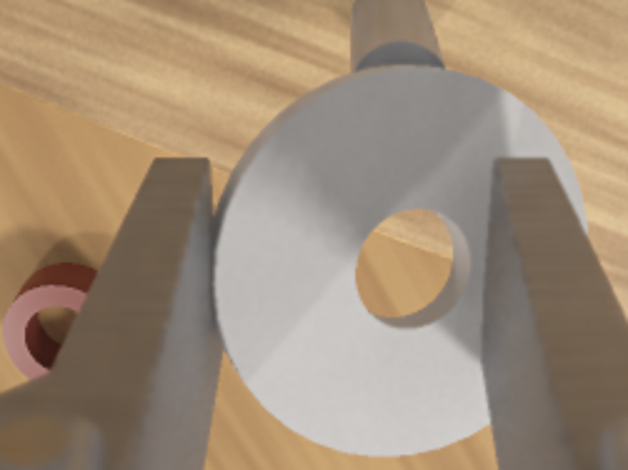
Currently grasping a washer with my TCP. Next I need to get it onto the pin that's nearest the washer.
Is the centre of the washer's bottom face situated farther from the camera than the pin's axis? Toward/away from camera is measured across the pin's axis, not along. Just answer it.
Yes
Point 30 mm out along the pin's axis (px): (418, 209)
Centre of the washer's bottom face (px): (398, 259)
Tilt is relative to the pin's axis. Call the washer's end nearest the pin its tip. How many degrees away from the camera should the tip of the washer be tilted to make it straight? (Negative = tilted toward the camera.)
-9°
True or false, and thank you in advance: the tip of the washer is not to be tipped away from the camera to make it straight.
True
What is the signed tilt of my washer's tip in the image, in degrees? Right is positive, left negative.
-20°
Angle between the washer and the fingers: 26°
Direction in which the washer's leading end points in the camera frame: [-0.31, -0.11, 0.94]
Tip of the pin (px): (400, 90)
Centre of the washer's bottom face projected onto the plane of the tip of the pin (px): (395, 230)
